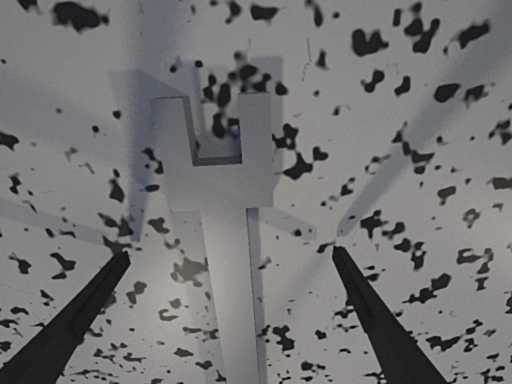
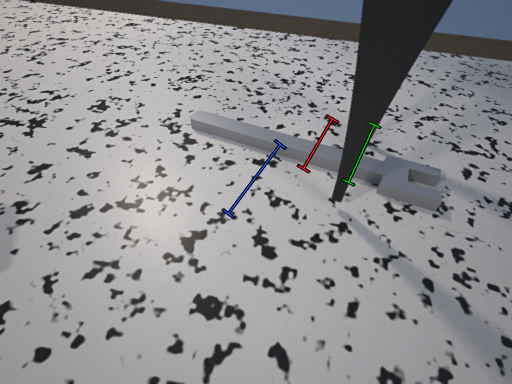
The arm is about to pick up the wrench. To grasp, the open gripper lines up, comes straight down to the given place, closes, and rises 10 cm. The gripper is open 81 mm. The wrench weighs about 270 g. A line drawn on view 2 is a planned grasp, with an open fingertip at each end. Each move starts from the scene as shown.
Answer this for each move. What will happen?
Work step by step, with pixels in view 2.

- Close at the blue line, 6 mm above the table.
Open fingertips: [228, 213] and [280, 144]
Way in: a finger hits the wrench at [284, 142].
Answer: A finger hits the wrench on the way in.

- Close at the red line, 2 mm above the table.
Open fingertips: [303, 168] and [332, 119]
Way in: clear.
The fingers overlap it by 7 mm from their tips.
Width at the pads: 16 mm
Once gripped, the pads press on it head-on.
Weight: about 270 g
Center of mass: [313, 153], 1 mm horizontally from the middle of where it's gripped
The pads can hold that.
Answer: It's held firmly, and lifts cleanly.
